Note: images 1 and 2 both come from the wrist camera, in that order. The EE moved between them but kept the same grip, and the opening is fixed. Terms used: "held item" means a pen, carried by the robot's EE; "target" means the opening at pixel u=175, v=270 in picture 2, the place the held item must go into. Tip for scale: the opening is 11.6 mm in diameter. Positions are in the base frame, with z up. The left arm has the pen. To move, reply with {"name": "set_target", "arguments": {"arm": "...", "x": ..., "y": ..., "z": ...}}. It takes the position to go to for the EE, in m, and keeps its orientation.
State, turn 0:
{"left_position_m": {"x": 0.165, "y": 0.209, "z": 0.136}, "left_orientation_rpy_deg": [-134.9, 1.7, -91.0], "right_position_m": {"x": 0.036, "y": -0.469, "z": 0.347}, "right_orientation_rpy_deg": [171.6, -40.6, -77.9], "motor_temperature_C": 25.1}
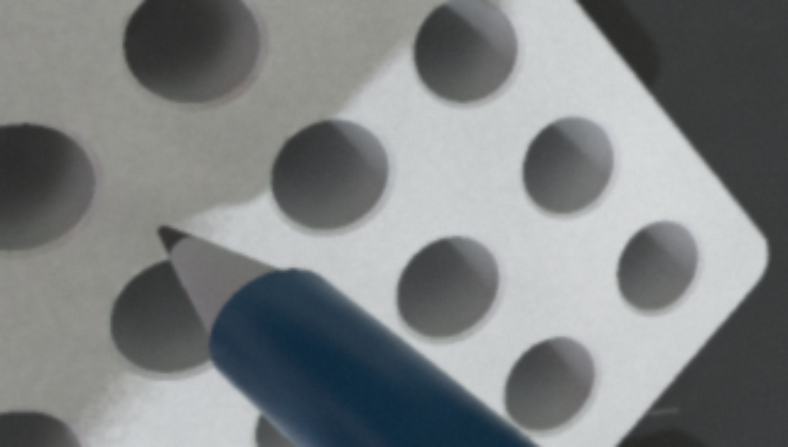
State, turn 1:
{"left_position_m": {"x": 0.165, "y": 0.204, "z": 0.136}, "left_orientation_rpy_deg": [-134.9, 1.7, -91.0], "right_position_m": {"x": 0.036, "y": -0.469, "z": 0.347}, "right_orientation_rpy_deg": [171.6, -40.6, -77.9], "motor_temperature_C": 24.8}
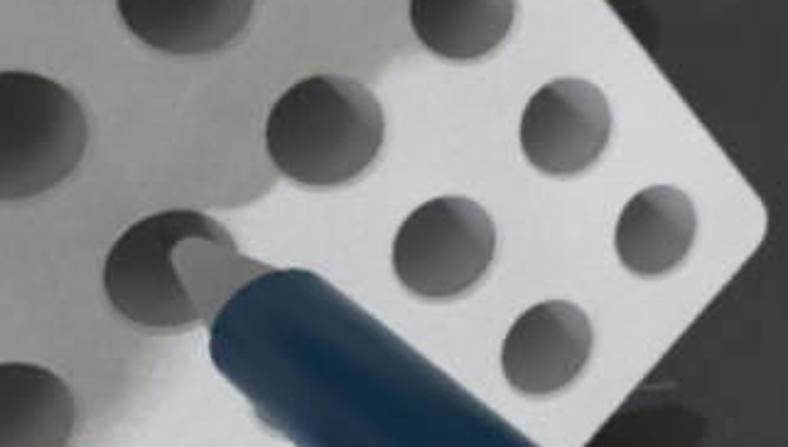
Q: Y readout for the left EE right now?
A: 0.204 m

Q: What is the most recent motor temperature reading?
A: 24.8 C
